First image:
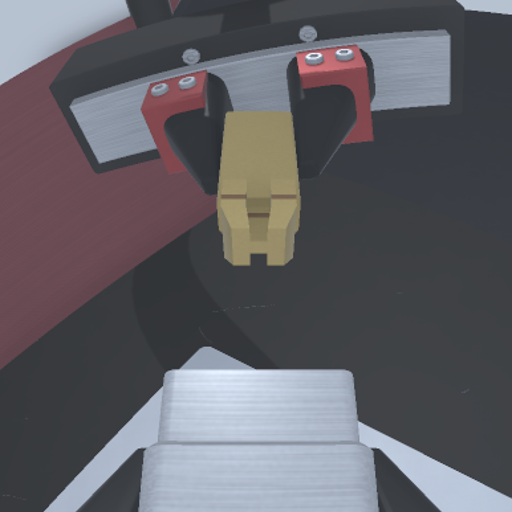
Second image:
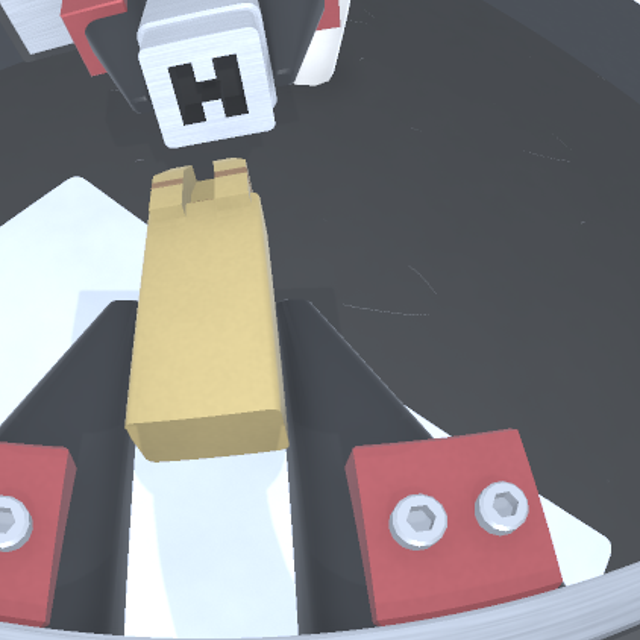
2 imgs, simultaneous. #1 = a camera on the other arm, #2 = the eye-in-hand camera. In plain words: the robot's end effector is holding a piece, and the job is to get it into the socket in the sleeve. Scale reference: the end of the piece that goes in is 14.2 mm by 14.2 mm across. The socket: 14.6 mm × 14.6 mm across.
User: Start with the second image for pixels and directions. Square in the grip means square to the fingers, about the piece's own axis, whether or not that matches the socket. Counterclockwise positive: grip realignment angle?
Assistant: -12°
